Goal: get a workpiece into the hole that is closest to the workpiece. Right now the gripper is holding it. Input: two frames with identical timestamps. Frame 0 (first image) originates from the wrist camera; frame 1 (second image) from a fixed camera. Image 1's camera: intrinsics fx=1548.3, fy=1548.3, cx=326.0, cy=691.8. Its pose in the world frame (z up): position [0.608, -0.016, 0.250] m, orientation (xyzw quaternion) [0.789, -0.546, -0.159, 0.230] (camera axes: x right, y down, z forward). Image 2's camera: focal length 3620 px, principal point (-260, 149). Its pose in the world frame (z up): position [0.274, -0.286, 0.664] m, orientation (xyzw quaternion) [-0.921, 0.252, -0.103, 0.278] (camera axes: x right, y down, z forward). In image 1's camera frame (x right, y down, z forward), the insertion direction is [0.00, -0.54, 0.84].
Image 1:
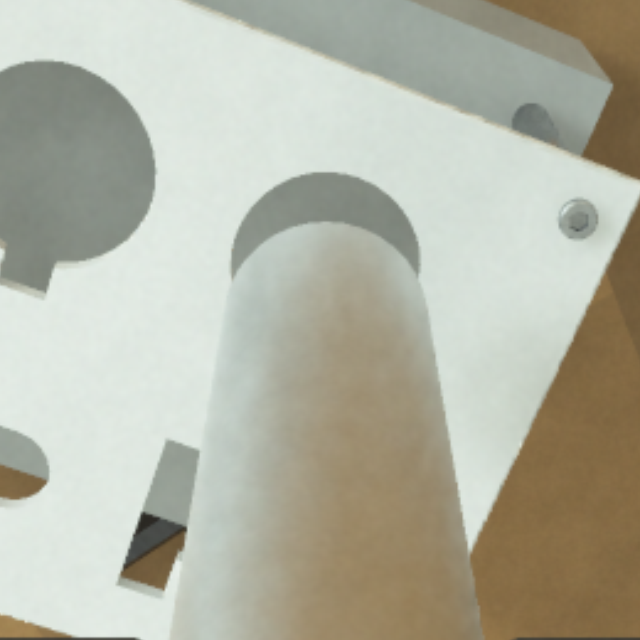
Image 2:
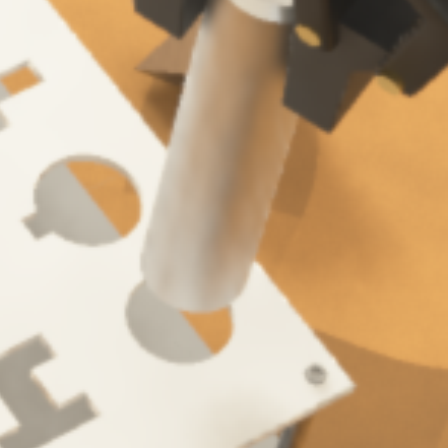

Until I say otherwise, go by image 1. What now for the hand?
It's lined up and straight, so slide it straight in.
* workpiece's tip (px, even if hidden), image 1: (325, 318)
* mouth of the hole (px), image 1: (325, 269)
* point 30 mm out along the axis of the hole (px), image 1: (325, 368)
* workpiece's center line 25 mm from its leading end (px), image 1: (325, 413)
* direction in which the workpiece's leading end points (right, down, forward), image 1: [0.00, -0.54, 0.84]
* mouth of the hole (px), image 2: (179, 317)
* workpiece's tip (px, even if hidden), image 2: (192, 271)
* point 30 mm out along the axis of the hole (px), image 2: (204, 231)
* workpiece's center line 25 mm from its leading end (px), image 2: (213, 197)
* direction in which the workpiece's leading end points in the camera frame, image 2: [-0.05, 0.56, 0.82]
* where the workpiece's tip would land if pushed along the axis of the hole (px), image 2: (180, 316)
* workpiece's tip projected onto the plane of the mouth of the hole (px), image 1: (325, 269)

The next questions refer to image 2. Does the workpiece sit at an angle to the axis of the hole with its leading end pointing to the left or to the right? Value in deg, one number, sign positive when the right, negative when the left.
0
